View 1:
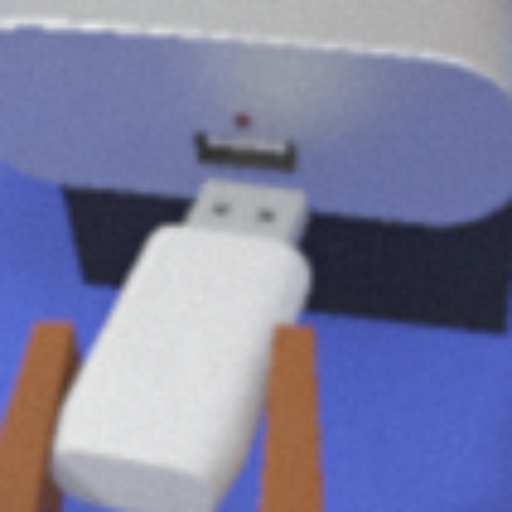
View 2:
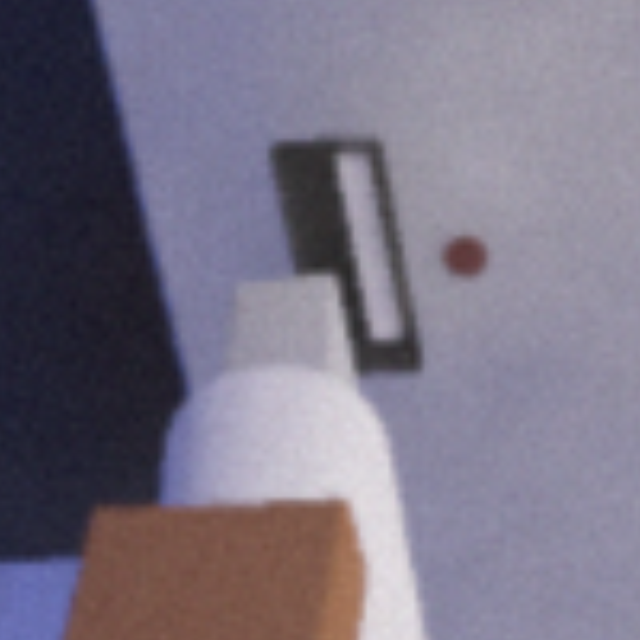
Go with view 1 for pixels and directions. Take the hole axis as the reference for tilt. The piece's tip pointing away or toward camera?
away
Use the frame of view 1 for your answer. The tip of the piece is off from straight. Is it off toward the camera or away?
away
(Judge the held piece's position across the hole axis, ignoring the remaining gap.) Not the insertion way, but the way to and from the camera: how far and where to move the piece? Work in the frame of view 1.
0.6 mm closer to the camera
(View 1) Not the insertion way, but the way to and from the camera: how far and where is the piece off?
0.6 mm too far from the camera
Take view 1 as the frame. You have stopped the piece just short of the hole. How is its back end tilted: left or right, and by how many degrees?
Left, 5°
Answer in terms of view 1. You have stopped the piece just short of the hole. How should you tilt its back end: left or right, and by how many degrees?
Right, 5°
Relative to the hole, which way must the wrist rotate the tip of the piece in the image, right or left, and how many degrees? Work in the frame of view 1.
Left, 5 degrees
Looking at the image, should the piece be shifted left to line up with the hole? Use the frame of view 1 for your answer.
Yes
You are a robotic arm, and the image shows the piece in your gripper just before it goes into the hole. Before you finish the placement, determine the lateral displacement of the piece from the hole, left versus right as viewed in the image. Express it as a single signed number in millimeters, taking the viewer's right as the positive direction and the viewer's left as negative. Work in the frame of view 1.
+3.0 mm
